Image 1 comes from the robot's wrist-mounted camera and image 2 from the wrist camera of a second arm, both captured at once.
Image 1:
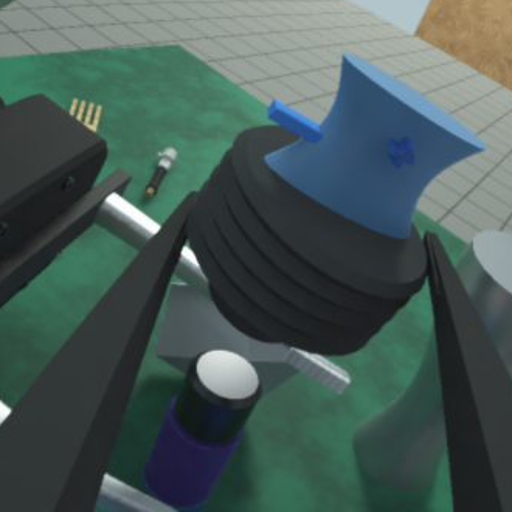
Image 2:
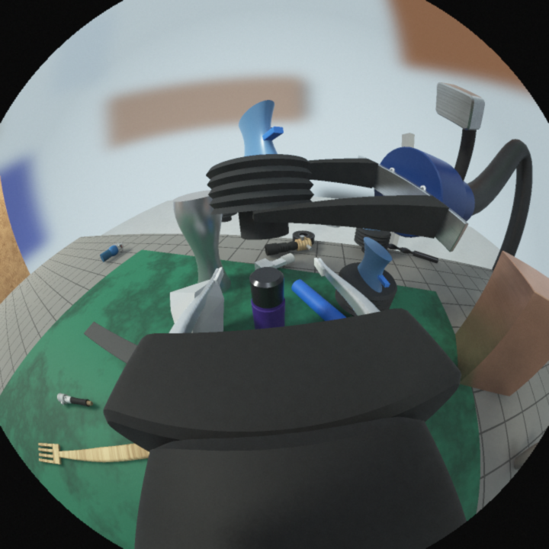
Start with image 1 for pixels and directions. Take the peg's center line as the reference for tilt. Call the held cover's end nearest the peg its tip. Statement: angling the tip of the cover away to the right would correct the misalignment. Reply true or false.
true
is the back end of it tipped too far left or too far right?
right
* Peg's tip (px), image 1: [227, 374]
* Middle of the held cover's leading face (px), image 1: [253, 303]
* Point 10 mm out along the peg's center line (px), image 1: [238, 350]
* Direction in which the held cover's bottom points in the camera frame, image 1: [-0.58, 0.74, 0.34]
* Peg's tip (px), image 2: [266, 274]
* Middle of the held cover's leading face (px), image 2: [265, 234]
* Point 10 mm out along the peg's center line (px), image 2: [265, 260]
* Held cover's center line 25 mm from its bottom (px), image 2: [260, 189]
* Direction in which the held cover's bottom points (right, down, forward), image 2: [0.08, 0.92, 0.38]
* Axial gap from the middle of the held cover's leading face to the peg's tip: 28 mm
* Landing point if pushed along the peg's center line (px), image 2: [267, 276]
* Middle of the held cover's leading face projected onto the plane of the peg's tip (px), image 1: [221, 372]
